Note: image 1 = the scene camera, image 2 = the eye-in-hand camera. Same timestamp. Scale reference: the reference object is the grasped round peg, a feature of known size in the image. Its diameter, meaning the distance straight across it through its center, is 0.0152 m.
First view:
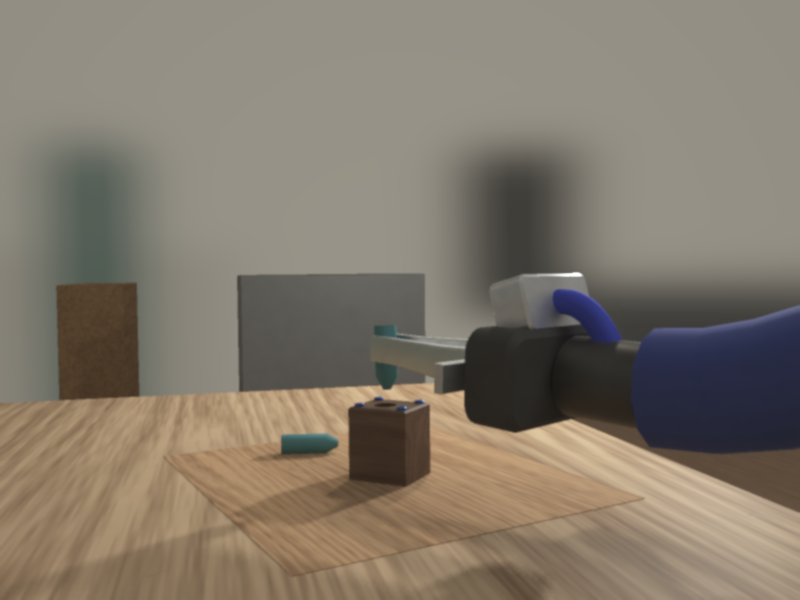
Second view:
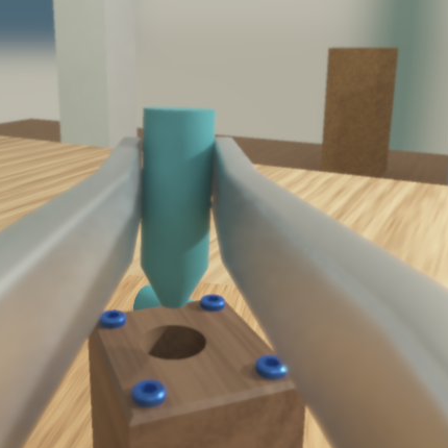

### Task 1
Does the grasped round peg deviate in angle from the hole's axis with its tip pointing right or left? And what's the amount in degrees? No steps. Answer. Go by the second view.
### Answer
left, 2°

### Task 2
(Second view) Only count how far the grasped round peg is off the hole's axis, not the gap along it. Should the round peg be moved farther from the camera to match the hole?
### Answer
Yes

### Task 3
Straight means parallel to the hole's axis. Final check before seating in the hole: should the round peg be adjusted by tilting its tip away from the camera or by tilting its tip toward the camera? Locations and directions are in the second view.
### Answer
It should be adjusted by tilting its tip 4° away from the camera.

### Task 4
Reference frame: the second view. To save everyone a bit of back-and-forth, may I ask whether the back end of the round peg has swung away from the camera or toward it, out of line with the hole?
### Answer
Away
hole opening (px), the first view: (385, 405)
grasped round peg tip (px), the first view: (387, 389)
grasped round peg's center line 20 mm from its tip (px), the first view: (386, 359)
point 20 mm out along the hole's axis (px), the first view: (384, 375)
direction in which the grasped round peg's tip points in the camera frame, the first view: [0.03, 1.00, -0.04]
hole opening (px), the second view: (173, 341)
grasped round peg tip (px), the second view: (173, 303)
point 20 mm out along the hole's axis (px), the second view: (172, 261)
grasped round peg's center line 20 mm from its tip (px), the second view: (175, 217)
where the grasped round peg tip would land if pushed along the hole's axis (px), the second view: (173, 346)
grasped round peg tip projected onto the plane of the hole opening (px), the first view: (387, 405)
